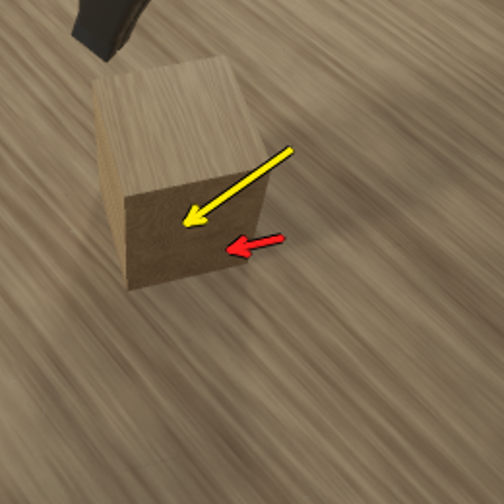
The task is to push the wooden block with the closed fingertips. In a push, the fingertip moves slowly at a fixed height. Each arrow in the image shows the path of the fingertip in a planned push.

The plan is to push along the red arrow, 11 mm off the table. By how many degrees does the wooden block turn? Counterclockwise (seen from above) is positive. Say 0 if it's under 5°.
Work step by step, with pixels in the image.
The push goes from [281, 238] to [230, 249].
In the image, it goes mostly left.
The center of mass is at [174, 177]. Projected to the push's height, it's at [172, 213].
The push's line passes below the center of mass.
Pushing left, below the center of mass, turns it clockwise.
Answer: -17
